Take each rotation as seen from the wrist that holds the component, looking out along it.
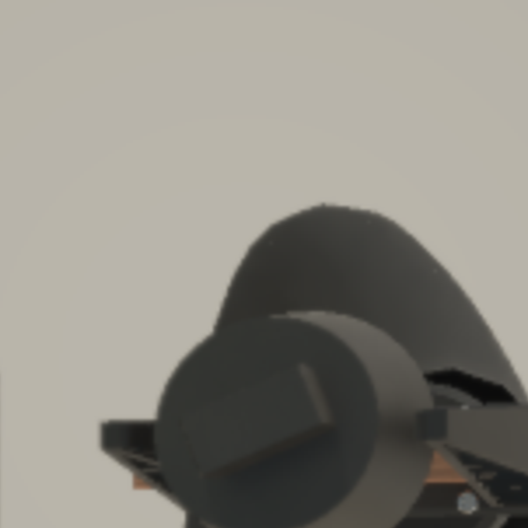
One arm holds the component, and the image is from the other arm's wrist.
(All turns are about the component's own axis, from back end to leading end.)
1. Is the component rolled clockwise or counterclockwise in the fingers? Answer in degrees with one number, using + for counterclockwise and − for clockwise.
-21
